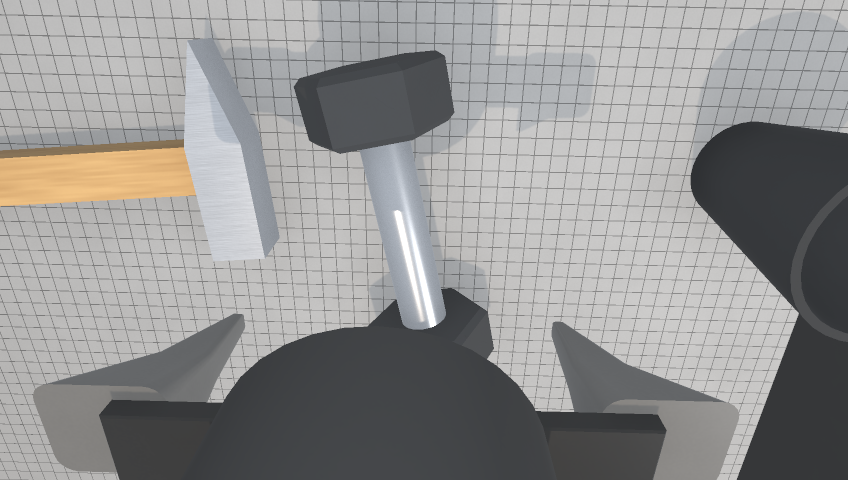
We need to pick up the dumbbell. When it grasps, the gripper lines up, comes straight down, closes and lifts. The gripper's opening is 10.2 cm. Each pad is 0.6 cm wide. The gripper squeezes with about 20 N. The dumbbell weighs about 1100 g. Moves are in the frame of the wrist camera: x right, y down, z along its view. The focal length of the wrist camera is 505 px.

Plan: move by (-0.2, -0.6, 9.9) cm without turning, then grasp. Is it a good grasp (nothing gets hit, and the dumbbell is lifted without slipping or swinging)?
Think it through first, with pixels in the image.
Open fingertips: (306, 279) and (499, 283)
Their height above the table: 2.6 cm
Way in: clear.
The fingers overlap it by 1.5 cm from their tips.
Width at the pads: 2.4 cm
Once gripped, the pads press on it about 10° from head-on.
Weight: about 1100 g
Center of mass: (404, 232), 3.0 cm horizontally from the middle of where it's gripped
That's more twist than the pads can resist.
Answer: No.

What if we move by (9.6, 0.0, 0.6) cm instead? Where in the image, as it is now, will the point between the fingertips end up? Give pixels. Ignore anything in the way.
(677, 321)

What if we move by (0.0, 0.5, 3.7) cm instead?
(402, 321)

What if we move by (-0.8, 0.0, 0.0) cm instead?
(372, 324)

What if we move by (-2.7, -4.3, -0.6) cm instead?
(313, 192)

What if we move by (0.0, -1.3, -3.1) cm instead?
(391, 297)

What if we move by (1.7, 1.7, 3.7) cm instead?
(445, 351)

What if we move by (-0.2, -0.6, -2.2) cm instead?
(385, 316)

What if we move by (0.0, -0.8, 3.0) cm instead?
(401, 290)
